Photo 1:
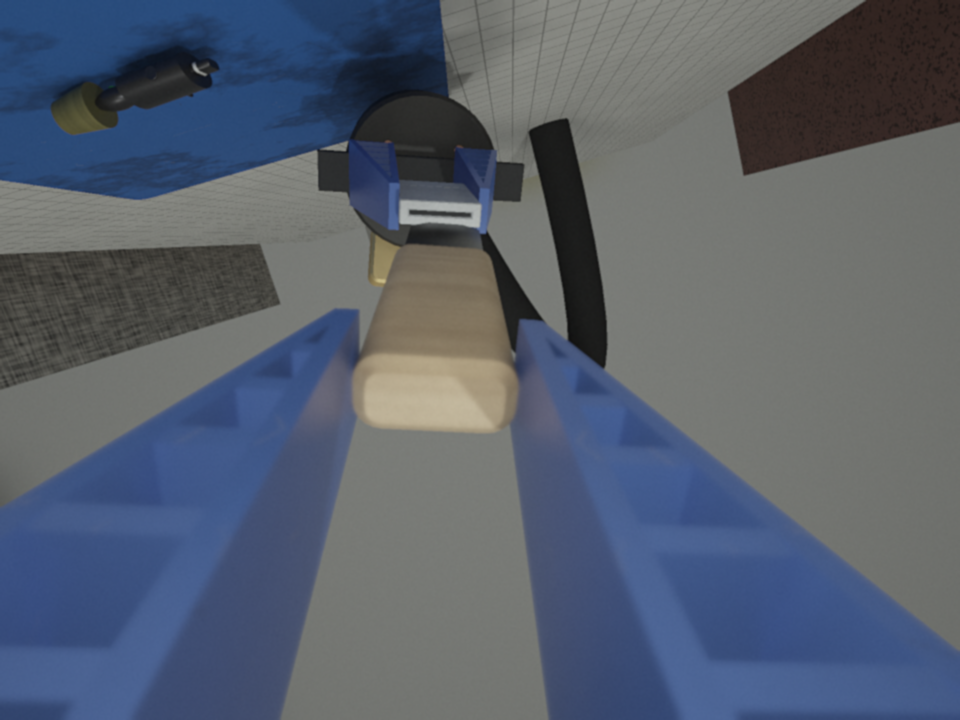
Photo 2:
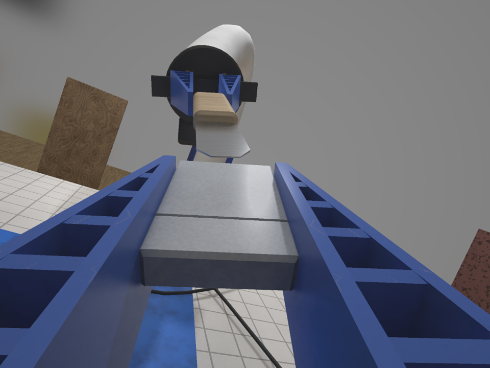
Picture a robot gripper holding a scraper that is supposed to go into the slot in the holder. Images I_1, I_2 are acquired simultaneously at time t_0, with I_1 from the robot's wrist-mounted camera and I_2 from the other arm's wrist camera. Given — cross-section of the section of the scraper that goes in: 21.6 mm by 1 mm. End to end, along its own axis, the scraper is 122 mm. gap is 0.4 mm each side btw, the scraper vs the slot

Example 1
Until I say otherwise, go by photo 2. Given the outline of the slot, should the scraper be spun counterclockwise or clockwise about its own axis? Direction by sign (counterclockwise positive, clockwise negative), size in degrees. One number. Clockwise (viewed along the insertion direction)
0
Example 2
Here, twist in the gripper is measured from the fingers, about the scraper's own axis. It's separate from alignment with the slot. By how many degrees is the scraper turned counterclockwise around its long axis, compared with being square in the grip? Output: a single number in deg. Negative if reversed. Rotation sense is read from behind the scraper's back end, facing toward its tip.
0
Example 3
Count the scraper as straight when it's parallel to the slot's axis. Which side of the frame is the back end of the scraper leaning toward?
Left
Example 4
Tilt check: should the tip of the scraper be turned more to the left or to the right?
left
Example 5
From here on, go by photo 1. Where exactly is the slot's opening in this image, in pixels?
[440, 213]
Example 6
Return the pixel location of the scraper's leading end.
[445, 224]
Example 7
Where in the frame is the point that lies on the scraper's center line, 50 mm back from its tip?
[443, 265]
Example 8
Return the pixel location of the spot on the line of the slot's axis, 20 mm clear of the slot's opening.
[446, 226]
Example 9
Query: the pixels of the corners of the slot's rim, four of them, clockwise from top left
[409, 209], [471, 212], [471, 218], [409, 214]
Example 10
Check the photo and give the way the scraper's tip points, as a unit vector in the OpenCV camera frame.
[-0.04, -0.41, 0.91]
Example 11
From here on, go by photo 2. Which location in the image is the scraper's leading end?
[225, 157]
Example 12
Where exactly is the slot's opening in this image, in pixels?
[225, 175]
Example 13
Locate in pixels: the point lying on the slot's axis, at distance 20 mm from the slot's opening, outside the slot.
[226, 154]
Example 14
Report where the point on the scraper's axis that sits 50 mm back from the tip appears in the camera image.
[216, 124]
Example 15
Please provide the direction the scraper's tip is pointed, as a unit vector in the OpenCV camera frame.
[0.16, 0.41, -0.90]
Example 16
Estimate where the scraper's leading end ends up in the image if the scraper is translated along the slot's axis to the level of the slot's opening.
[224, 175]
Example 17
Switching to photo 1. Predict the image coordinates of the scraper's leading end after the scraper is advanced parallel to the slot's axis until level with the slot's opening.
[440, 213]
